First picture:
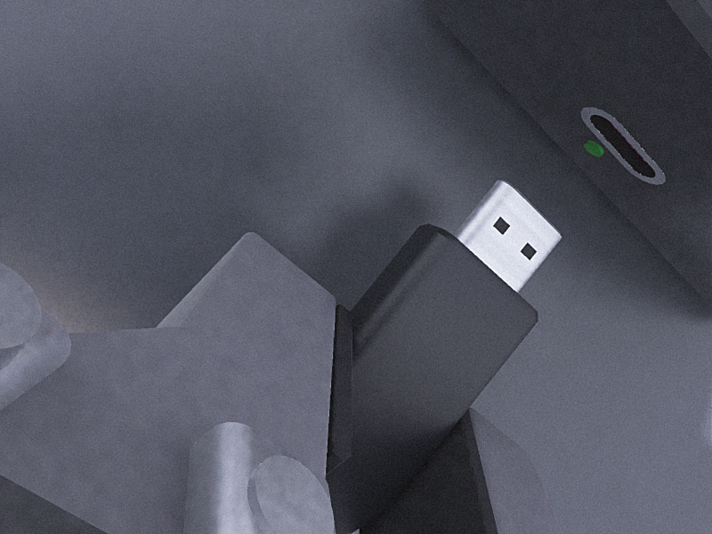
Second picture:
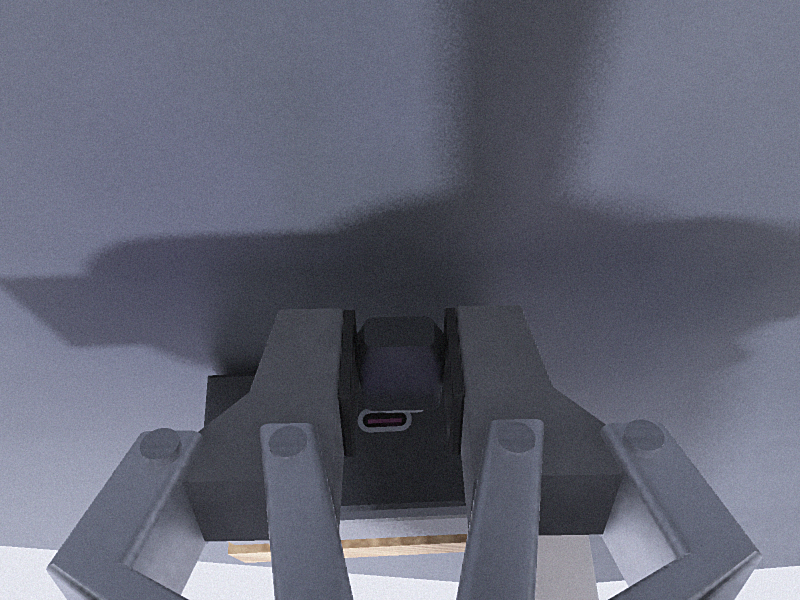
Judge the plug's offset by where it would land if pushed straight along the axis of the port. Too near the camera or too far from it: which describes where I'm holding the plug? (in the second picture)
Too near the camera.
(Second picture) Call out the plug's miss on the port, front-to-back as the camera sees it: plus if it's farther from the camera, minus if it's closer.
-0.7 mm
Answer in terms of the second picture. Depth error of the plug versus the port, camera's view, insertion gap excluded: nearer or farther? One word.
nearer
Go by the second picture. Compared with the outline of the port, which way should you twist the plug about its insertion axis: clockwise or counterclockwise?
Twist it counterclockwise.
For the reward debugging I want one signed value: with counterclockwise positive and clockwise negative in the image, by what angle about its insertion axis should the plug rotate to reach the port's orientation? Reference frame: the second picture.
2°
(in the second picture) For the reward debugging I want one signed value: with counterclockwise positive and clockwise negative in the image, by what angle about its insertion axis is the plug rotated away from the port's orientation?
-2°
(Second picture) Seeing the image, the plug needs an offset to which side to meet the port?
The left
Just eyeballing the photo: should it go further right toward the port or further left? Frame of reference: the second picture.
It should go further left.
